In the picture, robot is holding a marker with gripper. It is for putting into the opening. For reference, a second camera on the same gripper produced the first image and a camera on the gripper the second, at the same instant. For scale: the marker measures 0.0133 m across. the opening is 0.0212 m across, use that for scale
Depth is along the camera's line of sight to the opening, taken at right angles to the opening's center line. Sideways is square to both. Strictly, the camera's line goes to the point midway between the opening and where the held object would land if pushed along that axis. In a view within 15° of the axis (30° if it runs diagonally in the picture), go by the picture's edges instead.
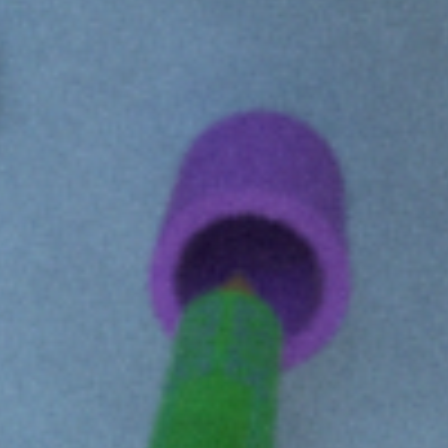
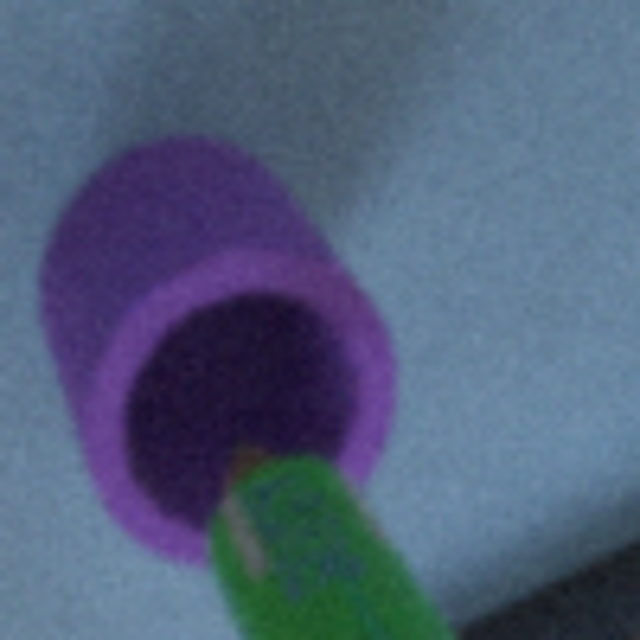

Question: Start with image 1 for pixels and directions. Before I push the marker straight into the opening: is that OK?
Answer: Yes. It's lined up and straight, so slide it straight in.
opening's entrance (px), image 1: [248, 285]
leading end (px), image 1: [239, 277]
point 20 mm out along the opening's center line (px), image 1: [241, 343]
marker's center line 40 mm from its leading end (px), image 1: [217, 409]
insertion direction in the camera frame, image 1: [0.16, -0.35, 0.92]
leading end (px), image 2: [240, 450]
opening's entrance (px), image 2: [240, 417]
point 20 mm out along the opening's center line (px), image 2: [282, 497]
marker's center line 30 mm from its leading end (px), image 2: [310, 581]
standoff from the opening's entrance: 2 mm
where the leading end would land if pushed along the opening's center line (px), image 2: [236, 442]
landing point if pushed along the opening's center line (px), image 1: [240, 272]
